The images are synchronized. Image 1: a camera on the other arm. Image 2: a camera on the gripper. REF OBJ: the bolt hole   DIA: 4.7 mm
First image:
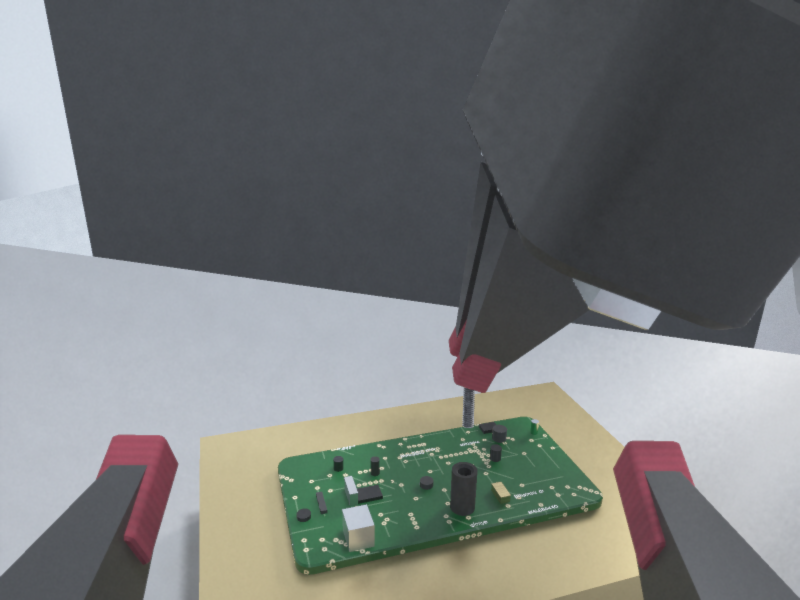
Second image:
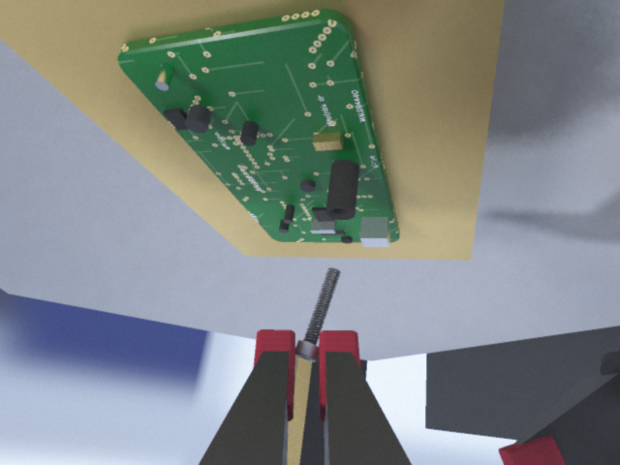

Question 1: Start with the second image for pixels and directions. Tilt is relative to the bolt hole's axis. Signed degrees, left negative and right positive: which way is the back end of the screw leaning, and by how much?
-12°
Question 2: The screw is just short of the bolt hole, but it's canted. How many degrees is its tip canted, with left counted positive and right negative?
-12°
